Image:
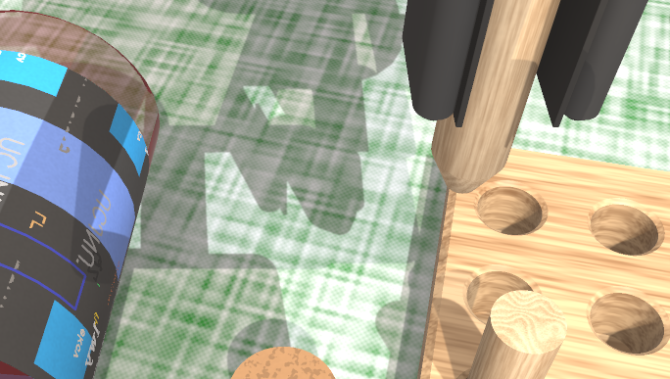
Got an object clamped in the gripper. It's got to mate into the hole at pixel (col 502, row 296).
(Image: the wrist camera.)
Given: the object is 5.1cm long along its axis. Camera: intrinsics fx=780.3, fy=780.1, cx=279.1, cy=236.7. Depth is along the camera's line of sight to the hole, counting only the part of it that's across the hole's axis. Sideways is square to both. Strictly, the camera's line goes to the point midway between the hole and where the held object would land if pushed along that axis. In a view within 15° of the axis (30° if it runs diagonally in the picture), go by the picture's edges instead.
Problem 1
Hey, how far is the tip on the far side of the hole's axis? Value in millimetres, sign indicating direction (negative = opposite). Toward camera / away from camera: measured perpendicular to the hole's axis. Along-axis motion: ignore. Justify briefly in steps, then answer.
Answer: Tip at [460, 181], hole at [502, 296]
Gap along the axis ≈ 43.9 mm
Pushed straight in, it lands at [430, 312]
Its miss has a component of 36.5 px to the near side
Scale that way ≈ 3.61 px/mm
Offset = 36.5 / 3.61 = 10.1 mm
So: -10.1
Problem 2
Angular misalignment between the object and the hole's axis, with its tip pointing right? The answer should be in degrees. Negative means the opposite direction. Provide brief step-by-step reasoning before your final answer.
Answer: Tip at [460, 181]
30 mm back along its center line: [497, 48]
If it were straight, that would be at [492, 47]
The difference has a component of 5.1 px right
At about 6.76 px/mm, that's 5.1 / 6.76 = 0.8 mm
Its top leans asin(0.8 / 30) = 2° that way, so its tip points left
So: -2
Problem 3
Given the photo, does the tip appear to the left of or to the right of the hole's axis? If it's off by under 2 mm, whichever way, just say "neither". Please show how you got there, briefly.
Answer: Tip at [460, 181], hole at [502, 296]
Gap along the axis ≈ 43.9 mm
Pushed straight in, it lands at [430, 312]
Its miss has a component of 65.0 px left
Scale that way ≈ 4.55 px/mm
Offset = 65.0 / 4.55 = 14.3 mm
So: Left
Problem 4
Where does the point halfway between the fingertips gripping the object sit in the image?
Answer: [494, 78]
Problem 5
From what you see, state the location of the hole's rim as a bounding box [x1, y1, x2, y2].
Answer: [467, 268, 538, 326]
